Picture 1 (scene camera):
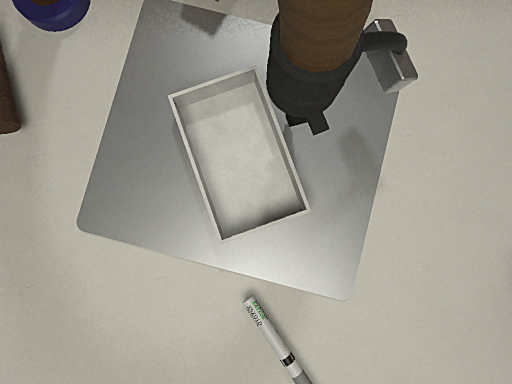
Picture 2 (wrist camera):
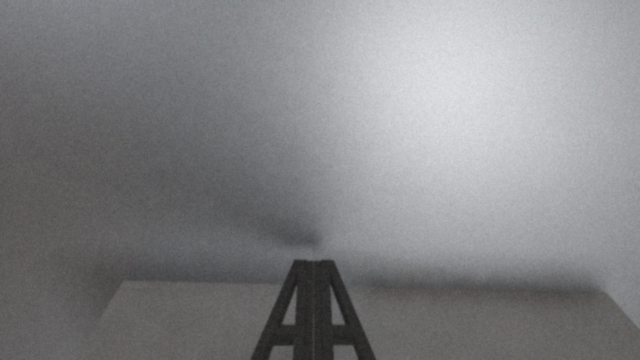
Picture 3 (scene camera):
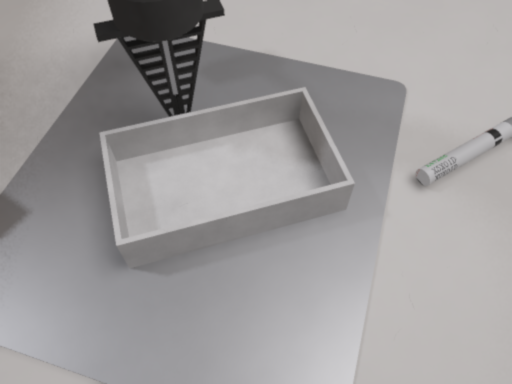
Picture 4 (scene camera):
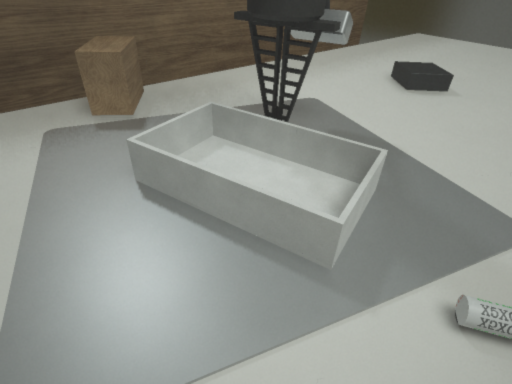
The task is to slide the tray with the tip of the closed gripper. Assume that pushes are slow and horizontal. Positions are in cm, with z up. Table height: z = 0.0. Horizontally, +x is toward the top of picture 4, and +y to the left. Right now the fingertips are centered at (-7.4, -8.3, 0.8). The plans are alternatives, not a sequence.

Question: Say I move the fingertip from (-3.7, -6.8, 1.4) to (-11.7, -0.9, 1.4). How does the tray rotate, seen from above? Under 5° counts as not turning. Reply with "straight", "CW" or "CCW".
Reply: CCW

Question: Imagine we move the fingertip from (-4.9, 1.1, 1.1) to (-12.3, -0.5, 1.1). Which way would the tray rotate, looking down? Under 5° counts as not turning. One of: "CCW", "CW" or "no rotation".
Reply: CCW

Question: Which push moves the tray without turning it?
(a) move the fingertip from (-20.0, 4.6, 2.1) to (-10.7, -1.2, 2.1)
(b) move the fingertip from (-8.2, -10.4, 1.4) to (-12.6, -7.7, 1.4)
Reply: (b)

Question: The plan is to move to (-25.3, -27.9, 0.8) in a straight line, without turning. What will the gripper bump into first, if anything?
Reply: The tray

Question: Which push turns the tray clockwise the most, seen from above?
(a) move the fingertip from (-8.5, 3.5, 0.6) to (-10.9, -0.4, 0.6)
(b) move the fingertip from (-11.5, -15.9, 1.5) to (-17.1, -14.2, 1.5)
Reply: (b)

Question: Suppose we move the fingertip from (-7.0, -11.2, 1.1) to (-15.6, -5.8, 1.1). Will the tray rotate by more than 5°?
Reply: No

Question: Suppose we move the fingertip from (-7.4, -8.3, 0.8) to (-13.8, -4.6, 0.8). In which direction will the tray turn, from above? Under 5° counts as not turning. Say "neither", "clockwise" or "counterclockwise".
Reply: counterclockwise
